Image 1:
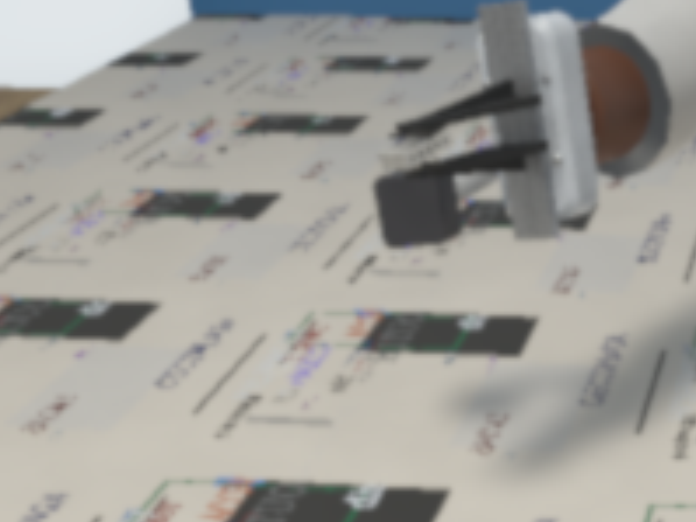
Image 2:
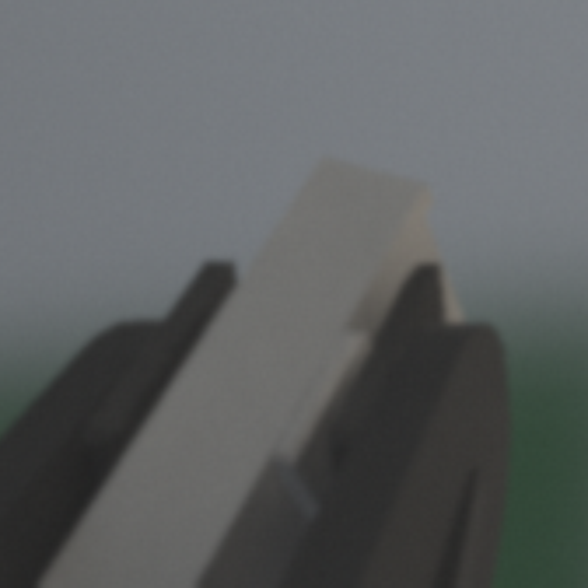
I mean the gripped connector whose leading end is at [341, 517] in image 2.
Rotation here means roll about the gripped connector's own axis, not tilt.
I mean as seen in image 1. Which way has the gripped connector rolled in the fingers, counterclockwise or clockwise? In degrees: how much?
Counterclockwise, 15°
